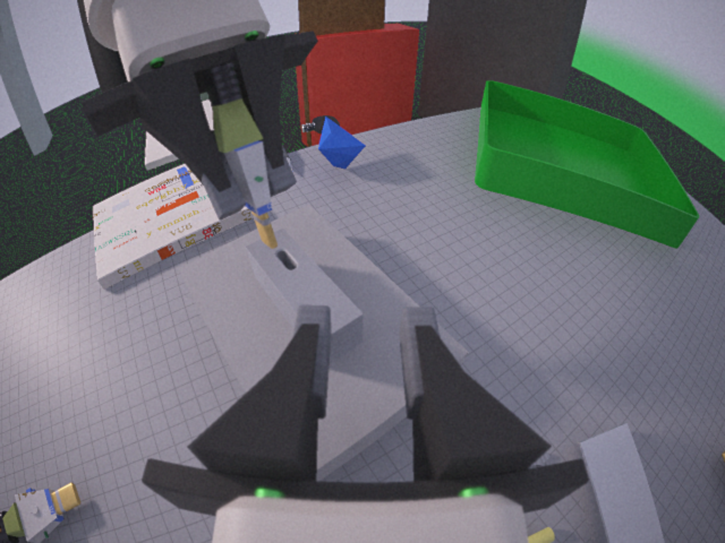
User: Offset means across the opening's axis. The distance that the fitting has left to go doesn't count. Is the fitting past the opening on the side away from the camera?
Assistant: No
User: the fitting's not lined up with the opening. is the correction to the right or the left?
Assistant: to the right
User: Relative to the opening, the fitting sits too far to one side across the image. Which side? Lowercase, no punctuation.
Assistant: left
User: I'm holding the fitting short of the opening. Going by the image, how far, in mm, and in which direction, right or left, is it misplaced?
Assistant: 5.0 mm, left
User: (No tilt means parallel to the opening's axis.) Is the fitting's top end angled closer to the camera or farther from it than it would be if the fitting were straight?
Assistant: It's angled farther from the camera.
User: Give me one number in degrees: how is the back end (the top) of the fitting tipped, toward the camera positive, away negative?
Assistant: -16.7°
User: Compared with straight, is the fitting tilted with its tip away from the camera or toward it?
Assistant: It's tilted with its tip toward the camera.
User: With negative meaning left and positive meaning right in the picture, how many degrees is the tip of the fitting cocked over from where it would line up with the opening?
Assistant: 5.6°
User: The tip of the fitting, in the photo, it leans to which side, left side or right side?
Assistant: right
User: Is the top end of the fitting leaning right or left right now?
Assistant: Left
